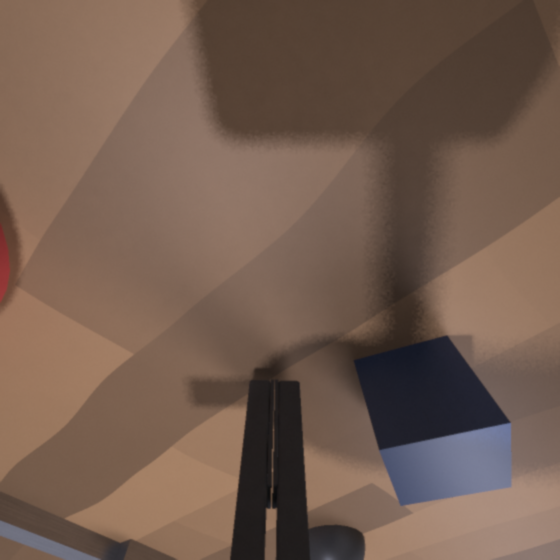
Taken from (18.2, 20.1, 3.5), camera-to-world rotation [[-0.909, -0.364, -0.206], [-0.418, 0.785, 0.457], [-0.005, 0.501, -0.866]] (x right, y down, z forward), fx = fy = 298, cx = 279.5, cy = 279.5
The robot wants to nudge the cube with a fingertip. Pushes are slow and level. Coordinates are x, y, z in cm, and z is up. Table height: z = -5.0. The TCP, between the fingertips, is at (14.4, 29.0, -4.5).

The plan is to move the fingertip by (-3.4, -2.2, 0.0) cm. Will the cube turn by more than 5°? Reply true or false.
true

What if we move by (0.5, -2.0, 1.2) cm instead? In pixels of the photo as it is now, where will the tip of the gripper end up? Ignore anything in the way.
(285, 379)

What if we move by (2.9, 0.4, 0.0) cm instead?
(200, 376)
